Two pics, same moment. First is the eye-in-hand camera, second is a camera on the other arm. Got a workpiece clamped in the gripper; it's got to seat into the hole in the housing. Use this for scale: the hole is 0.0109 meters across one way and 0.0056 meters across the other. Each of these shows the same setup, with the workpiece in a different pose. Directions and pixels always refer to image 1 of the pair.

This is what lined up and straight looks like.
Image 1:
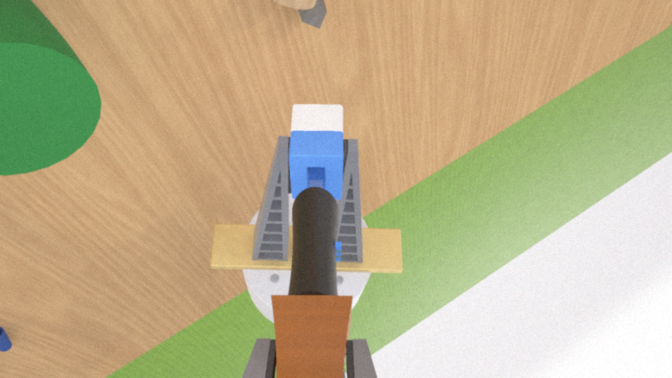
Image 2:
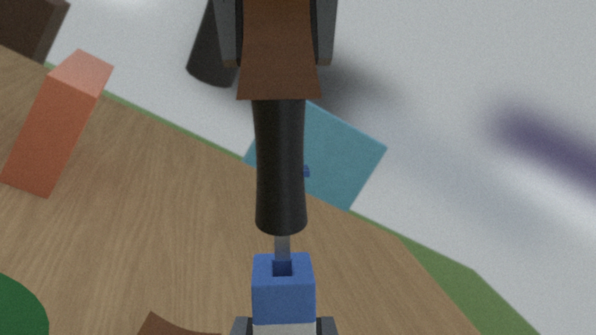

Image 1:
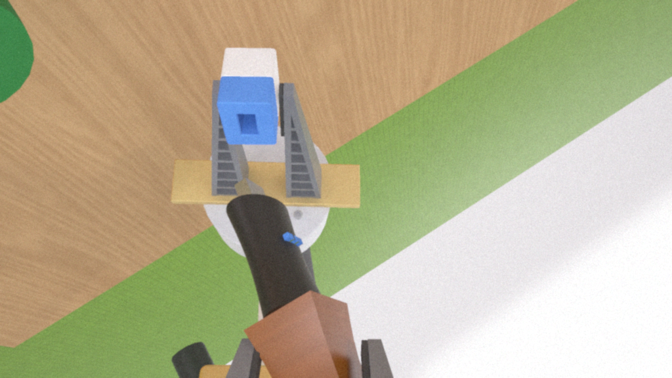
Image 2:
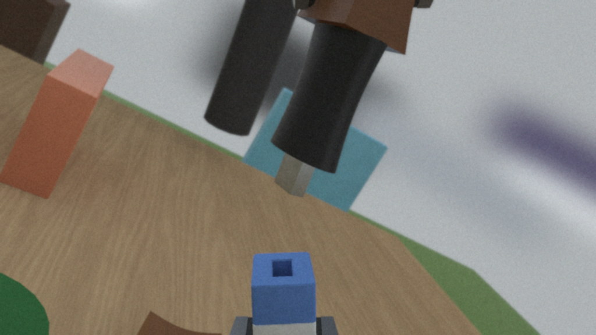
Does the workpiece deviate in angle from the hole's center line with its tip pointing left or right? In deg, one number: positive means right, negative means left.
-22
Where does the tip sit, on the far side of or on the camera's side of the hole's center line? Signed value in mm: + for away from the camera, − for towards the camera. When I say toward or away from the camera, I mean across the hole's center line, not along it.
0.2
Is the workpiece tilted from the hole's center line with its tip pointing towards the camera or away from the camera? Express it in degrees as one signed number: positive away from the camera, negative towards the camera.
5

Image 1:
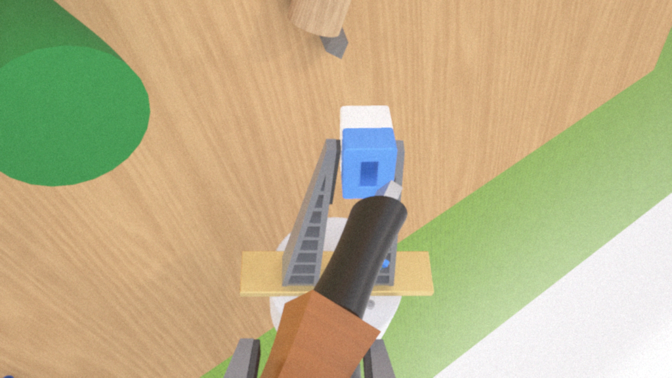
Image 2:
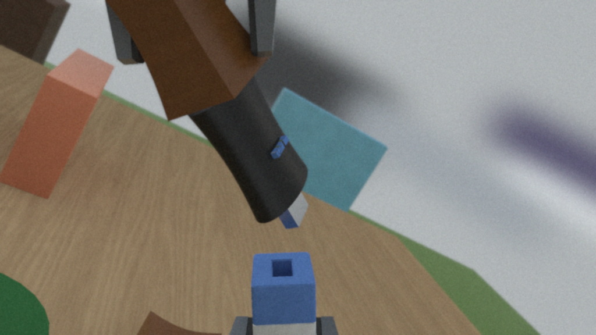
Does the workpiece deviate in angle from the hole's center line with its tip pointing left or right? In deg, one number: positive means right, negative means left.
29
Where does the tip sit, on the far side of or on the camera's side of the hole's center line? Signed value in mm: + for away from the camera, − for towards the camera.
-4.9
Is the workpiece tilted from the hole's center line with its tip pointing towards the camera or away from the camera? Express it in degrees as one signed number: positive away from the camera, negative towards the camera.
-10
